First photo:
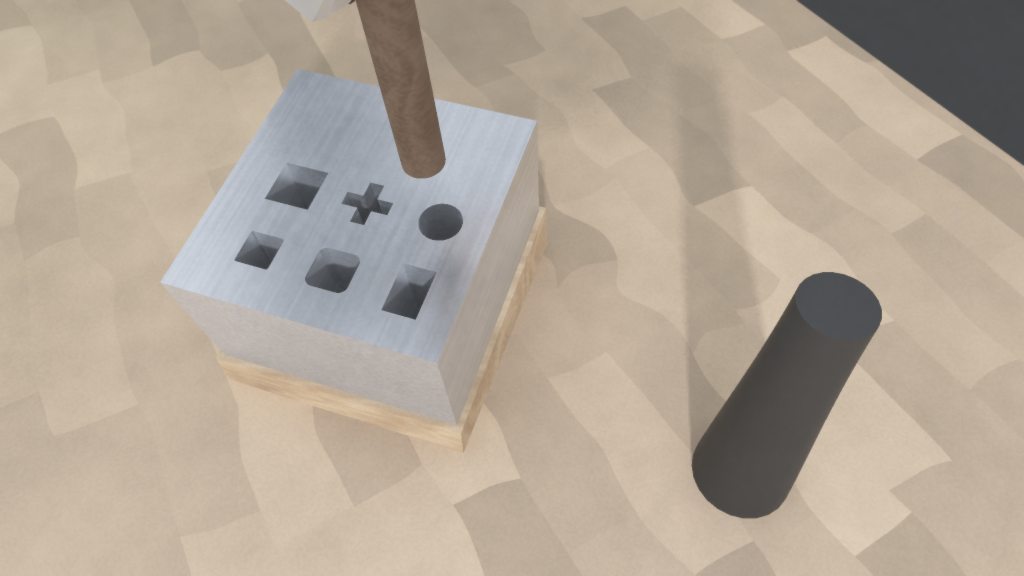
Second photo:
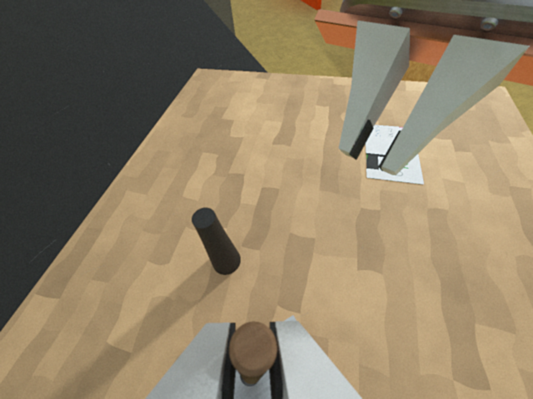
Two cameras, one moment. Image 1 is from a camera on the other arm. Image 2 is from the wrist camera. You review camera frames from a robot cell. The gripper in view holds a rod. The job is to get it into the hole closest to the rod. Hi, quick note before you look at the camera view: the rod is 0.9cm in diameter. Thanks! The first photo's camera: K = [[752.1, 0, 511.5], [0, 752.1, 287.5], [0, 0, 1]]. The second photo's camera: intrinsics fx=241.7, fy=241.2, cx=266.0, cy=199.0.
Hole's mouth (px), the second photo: (250, 373)
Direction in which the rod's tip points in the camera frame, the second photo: [-0.05, 0.62, 0.78]

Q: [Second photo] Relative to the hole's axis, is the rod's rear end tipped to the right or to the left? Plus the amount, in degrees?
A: 0°
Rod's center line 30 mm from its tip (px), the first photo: (397, 50)
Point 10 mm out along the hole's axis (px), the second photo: (250, 372)

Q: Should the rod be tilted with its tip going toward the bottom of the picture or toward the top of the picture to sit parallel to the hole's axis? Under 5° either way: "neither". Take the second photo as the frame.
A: neither
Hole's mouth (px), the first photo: (440, 221)
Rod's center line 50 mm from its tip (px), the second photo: (252, 358)
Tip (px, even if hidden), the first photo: (424, 164)
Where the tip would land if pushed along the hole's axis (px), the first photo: (437, 223)
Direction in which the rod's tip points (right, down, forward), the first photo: [0.05, 0.50, 0.87]
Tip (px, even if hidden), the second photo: (251, 370)
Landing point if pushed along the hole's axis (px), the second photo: (251, 373)
